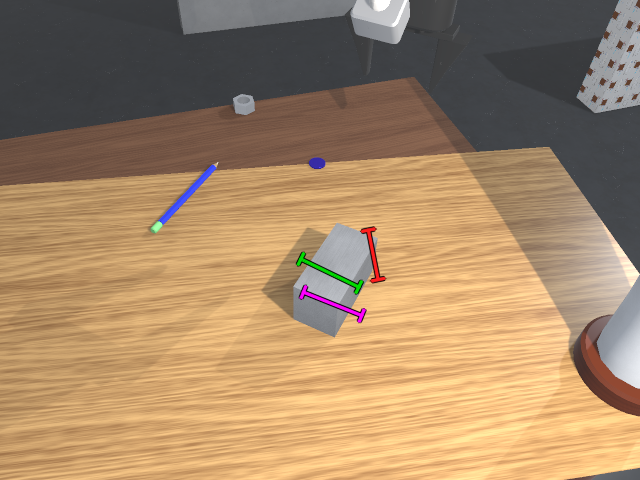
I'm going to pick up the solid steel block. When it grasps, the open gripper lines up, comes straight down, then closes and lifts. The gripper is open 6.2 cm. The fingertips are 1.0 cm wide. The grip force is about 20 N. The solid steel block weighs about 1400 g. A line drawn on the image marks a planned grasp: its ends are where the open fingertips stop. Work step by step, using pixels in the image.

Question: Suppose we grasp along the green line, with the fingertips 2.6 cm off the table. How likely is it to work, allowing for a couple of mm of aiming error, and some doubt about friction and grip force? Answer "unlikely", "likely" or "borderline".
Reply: Open fingertips: (300, 259) and (358, 287)
Way in: clear.
The fingers overlap it by 2.2 cm from their tips.
Width at the pads: 4.2 cm
Once gripped, the pads press on it head-on.
Weight: about 1400 g
Center of mass: (335, 278), 0.2 cm horizontally from the middle of where it's gripped
The pads can hold that.
Answer: likely
